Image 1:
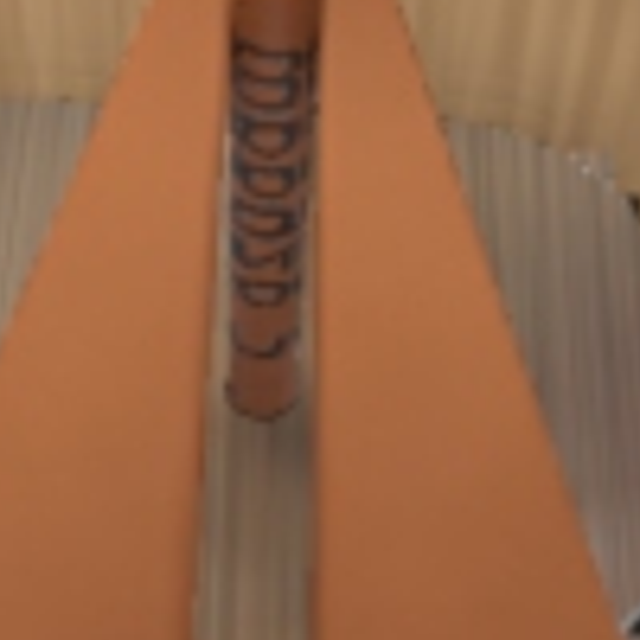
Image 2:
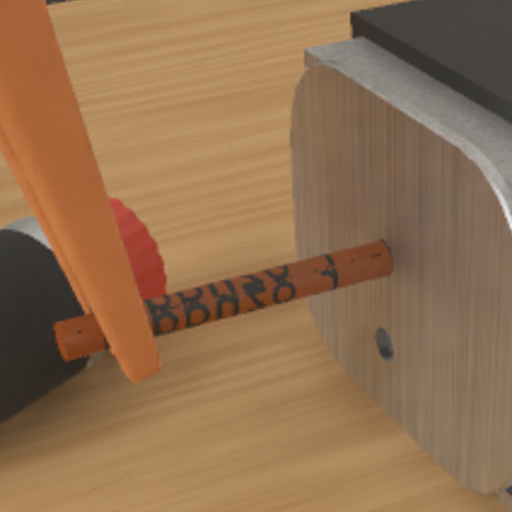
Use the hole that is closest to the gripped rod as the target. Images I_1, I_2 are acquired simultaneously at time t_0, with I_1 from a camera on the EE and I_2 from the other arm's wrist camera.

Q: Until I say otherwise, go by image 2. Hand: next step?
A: It's lined up and straight, so push it straight in.
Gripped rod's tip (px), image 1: (261, 386)
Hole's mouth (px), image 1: (261, 387)
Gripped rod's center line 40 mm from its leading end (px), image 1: (272, 86)
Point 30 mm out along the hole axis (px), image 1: (269, 174)
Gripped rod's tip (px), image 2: (382, 258)
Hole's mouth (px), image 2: (383, 257)
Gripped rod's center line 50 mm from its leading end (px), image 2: (80, 336)
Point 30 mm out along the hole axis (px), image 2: (208, 303)
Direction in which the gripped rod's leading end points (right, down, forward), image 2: [0.90, -0.28, 0.33]
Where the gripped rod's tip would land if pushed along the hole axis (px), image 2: (383, 257)
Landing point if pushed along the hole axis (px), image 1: (261, 387)
